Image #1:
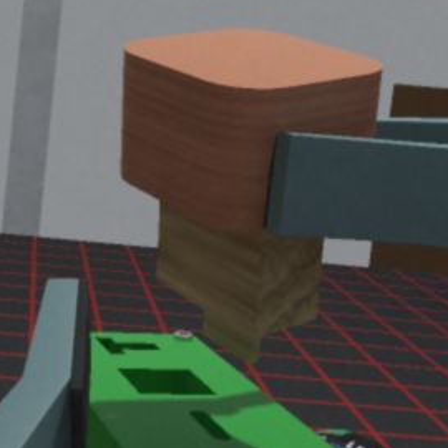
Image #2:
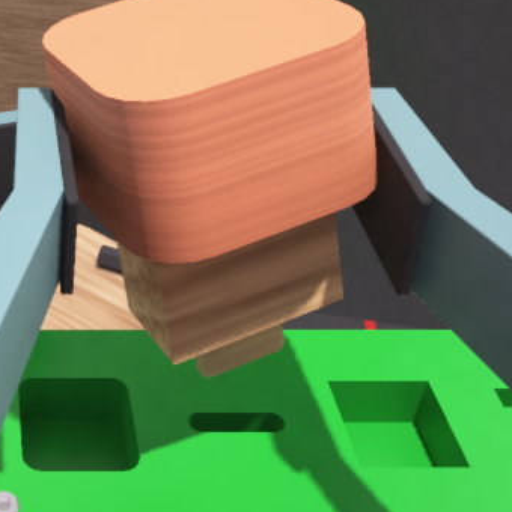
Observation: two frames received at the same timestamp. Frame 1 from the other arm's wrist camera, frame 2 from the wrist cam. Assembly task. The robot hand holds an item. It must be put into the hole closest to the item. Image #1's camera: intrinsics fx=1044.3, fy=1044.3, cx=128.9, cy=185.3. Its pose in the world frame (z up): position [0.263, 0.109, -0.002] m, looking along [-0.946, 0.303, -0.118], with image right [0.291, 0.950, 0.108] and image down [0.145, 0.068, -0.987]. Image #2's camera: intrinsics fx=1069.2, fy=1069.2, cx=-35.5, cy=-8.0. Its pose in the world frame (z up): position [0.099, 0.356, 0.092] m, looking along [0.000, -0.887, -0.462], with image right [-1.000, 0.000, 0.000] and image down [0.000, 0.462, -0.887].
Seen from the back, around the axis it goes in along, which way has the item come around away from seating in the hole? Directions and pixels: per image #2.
Counterclockwise
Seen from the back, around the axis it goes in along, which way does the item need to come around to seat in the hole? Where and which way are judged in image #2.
Clockwise
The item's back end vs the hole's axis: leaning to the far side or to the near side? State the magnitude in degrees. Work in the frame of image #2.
4° to the far side
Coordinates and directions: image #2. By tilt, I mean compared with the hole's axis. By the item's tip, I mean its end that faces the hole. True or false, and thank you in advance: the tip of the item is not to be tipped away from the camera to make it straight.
False
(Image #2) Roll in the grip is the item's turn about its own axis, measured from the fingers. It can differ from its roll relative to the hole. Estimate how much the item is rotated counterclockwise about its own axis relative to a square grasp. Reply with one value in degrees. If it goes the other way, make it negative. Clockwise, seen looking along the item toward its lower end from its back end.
17
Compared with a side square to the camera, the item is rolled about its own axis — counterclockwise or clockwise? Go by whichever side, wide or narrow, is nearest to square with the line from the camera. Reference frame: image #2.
counterclockwise
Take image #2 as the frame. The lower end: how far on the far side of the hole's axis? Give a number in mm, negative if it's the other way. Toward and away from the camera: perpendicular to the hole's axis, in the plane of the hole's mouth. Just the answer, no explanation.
-2
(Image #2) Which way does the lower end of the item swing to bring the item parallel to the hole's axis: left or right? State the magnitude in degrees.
14° left
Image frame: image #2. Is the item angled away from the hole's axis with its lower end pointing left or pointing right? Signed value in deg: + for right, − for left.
14
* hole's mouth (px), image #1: (209, 424)
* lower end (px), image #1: (230, 346)
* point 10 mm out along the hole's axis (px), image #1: (214, 383)
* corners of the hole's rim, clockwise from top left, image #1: (186, 410), (204, 410), (234, 440), (215, 440)
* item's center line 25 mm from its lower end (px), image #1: (237, 247)
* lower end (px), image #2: (241, 358)
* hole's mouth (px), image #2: (236, 422)
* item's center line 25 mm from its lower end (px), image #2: (225, 247)
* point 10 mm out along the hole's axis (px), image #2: (242, 386)
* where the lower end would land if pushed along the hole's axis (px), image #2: (229, 429)
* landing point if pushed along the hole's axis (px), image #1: (220, 427)
